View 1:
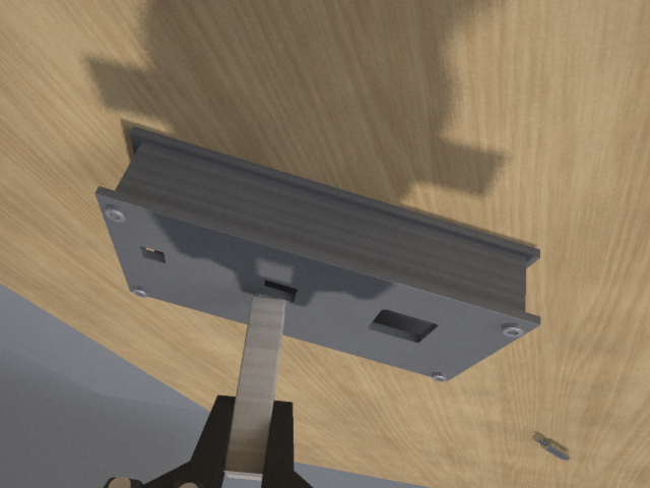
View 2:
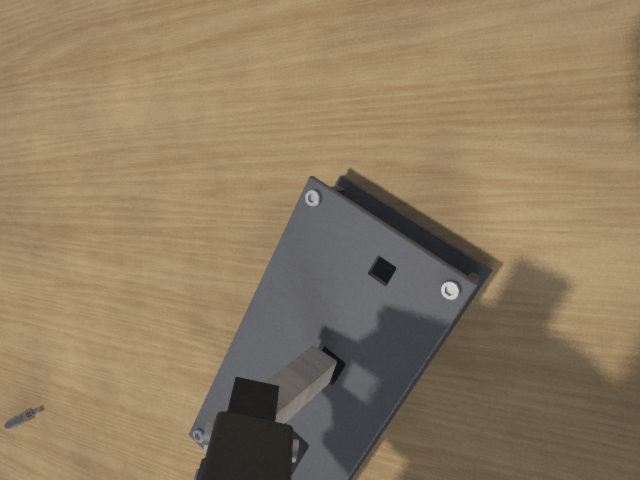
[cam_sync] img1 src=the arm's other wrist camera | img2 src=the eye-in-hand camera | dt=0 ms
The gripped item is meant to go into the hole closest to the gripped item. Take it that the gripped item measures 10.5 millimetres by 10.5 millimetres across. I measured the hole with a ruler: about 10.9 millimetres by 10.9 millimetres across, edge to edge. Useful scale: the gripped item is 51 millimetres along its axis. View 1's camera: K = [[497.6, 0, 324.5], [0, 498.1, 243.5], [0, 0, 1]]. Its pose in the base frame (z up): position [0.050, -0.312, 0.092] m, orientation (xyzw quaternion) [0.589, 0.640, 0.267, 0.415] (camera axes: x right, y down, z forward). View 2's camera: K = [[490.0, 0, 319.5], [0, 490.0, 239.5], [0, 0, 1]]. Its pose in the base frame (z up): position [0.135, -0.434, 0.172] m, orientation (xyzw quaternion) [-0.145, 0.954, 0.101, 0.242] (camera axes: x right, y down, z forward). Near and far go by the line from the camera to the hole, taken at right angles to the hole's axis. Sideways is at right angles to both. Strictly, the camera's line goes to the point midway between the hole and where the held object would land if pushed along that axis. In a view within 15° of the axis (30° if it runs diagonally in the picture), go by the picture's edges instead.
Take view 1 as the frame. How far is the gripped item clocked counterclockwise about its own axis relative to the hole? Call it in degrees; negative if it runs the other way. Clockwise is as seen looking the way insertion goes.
+6
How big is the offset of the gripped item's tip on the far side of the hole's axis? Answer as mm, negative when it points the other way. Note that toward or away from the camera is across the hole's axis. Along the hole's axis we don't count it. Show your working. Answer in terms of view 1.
View 1: tip at (269, 302), hole at (279, 291)
View 2: tip at (321, 363), hole at (327, 365)
Let g be the gap along the axis, d the offset away from view 1's camera, and s the offset to the right in view 1
s ≈ -1.9 mm
In view 1 it looks 4.3 mm out along the axis: 0.91 g + 0.41 d = 4.3
In view 2 it looks -1.7 mm across the axis (down is positive): -0.94 d + 0.34 s = -1.7
Solving: g = 4.2 mm, d = 1.1 mm
Answer: +1.1
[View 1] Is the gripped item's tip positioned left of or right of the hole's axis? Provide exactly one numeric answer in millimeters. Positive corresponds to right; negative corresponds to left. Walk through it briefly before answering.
Tip at (269, 302), hole at (279, 291)
Gap along the axis ≈ 4.3 mm
Pushed straight in, it lands at (272, 291)
Its miss has a component of 6.0 px left
Scale that way ≈ 3.11 px/mm
Offset = 6.0 / 3.11 = 1.9 mm
Answer: -1.9
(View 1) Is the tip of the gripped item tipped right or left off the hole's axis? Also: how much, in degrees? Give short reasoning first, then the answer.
Tip at (269, 302)
50 mm back along its center line: (244, 474)
If it were straight, that would be at (218, 470)
The difference has a component of 27.0 px right
At about 3.75 px/mm, that's 27.0 / 3.75 = 7.2 mm
Its rear end leans asin(7.2 / 50) = 8° that way, so its tip points left
Answer: 8° left
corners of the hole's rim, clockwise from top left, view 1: (264, 279), (297, 289), (293, 302), (261, 293)
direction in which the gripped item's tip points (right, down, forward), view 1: [0.07, -0.86, 0.50]
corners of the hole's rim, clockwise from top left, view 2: (322, 344), (346, 363), (332, 386), (309, 367)
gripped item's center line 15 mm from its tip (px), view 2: (296, 384)
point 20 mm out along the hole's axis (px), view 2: (297, 386)
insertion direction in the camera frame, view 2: [0.49, -0.12, 0.86]
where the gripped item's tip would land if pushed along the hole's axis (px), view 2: (327, 359)
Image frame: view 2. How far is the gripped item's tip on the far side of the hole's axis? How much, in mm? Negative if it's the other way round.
-1.4
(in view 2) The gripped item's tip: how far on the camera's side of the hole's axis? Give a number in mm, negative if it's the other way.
+1.4
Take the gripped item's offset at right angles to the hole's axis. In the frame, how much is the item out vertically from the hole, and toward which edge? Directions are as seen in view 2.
1.7 mm, toward the top edge
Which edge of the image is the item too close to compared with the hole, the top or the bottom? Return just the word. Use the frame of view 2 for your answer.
top
